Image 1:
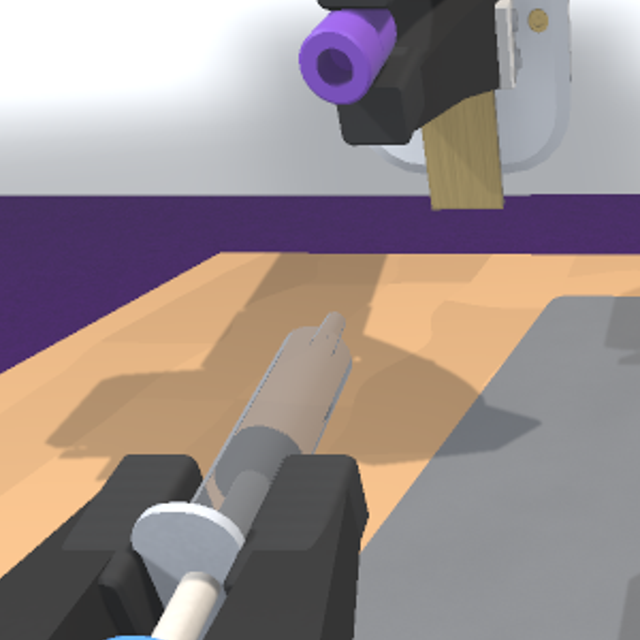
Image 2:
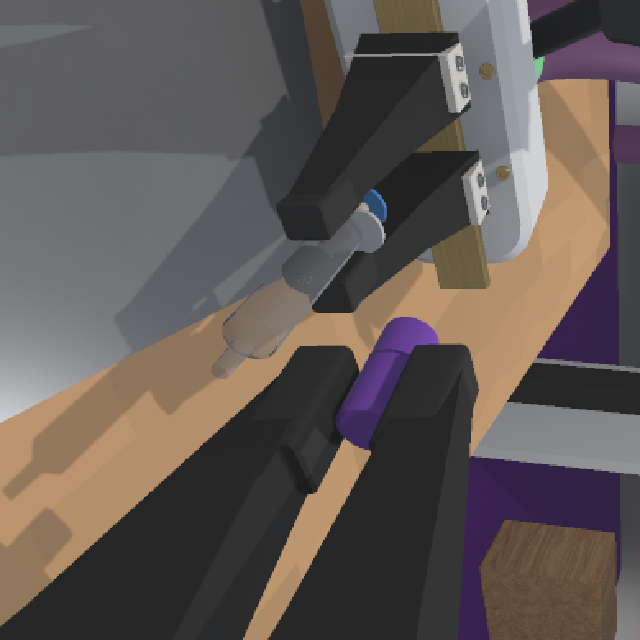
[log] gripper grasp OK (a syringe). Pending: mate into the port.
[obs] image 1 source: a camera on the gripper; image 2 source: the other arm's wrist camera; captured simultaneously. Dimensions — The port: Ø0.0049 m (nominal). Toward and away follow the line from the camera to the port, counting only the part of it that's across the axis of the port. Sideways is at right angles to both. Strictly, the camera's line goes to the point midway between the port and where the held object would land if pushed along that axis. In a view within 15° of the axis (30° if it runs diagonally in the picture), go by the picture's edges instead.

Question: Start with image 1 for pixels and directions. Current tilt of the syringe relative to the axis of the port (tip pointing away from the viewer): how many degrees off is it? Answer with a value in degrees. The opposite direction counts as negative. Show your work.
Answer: If it were straight, the syringe would be seen about 30° from end-on
It's seen about 31° from end-on
Its rear end leans 31 - 30 = 1° away from the viewer, so its tip points toward the viewer
Answer: -1
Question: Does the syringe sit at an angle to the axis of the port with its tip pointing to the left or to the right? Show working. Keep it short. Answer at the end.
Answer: Tip at (336, 320)
50 mm back along its center line: (236, 516)
If it were straight, that would be at (254, 516)
The difference has a component of 15.2 px to the left
At about 9.04 px/mm, that's 15.2 / 9.04 = 1.7 mm
Its rear end leans asin(1.7 / 50) = 2° that way, so its tip points to the right
Answer: Right
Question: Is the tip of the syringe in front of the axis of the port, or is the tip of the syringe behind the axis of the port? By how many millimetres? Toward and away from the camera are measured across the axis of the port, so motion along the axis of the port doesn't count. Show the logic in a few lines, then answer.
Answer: Image 1: tip at (336, 320), port at (334, 68)
Image 2: tip at (219, 372), port at (411, 338)
Let g be the gap along the axis, d the offset away from image 1's camera, and s the offset to the right in image 1
s ≈ 15.8 mm
In image 1 it looks 29.2 mm out along the axis: 0.32 g + 0.93 d - 0.16 s = 29.2
In image 2 it looks -19.9 mm out along the axis: 0.63 g - 0.72 d + 0.28 s = -19.9
Solving: g = 0.3 mm, d = 34.0 mm
Answer: 34.0 mm behind
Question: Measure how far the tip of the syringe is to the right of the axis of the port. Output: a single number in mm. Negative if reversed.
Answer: 15.8
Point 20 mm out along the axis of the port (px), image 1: (301, 111)
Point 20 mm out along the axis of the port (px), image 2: (440, 280)
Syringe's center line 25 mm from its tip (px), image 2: (279, 303)
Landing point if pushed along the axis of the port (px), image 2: (219, 373)
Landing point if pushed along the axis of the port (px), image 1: (336, 319)
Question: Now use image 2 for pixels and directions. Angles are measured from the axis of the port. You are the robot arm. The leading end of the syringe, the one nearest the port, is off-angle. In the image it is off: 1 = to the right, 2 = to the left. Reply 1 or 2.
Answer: 2
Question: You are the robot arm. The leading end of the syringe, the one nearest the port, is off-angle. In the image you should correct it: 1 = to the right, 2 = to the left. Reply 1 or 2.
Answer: 1
